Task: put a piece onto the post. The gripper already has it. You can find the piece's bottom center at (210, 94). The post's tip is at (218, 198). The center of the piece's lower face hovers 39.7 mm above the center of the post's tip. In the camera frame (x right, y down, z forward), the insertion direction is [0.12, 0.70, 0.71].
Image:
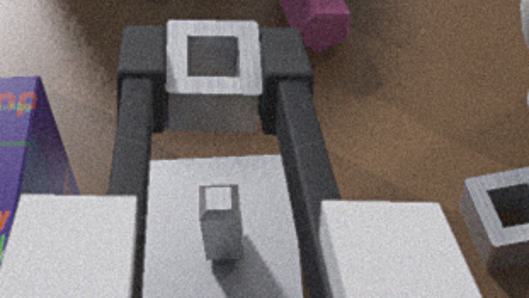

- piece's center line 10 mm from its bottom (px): (212, 65)
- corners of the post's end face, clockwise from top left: (206, 188), (230, 186), (231, 208), (206, 209)
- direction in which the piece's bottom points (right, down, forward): [0.00, 0.70, 0.71]
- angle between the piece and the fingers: 64°
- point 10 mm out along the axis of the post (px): (215, 175)
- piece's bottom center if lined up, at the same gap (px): (204, 99)
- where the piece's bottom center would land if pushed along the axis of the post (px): (223, 194)

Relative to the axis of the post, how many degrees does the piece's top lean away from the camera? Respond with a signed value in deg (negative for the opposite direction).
-1

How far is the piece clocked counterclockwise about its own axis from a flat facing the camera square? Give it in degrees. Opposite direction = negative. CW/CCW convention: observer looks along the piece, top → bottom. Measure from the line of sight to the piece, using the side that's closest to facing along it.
4

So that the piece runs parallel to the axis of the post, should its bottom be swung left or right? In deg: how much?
7° right

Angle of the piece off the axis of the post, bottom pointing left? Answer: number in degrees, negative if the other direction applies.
7

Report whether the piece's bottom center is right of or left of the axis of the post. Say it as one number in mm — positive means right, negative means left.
1.4

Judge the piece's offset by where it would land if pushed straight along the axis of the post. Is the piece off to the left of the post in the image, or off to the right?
It's off to the right.
